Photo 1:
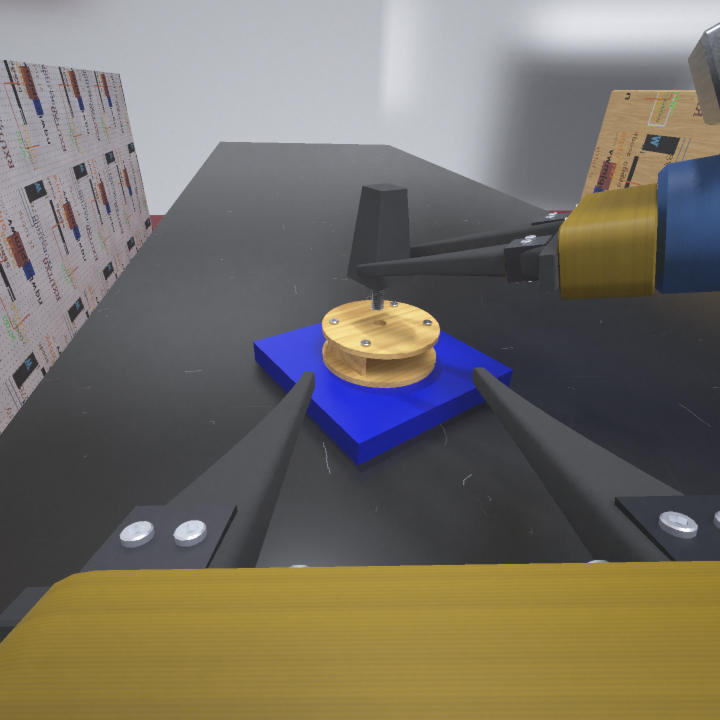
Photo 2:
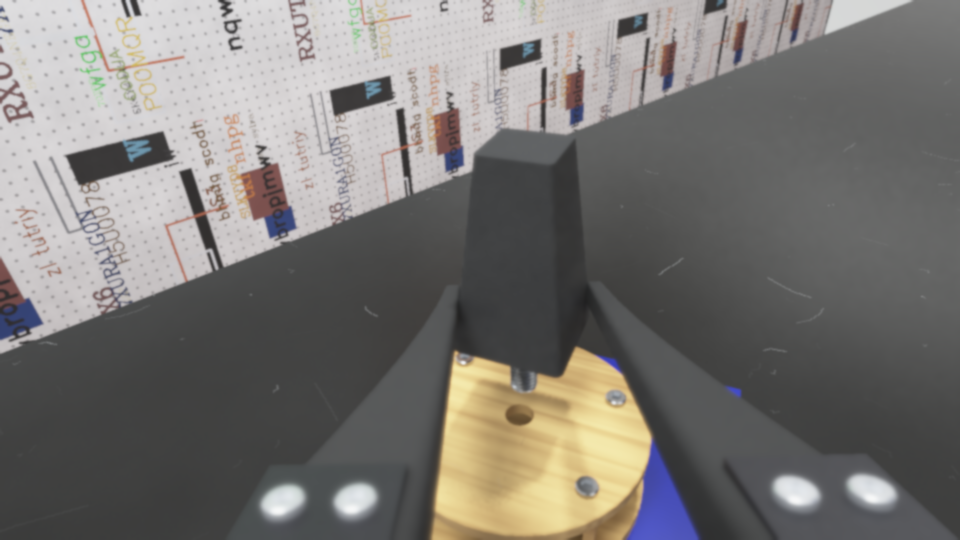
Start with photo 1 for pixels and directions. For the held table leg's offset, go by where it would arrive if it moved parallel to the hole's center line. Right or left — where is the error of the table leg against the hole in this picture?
Left
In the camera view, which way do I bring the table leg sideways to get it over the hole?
To the right
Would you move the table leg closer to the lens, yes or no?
Yes
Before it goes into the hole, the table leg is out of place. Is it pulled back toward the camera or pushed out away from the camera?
Pushed out
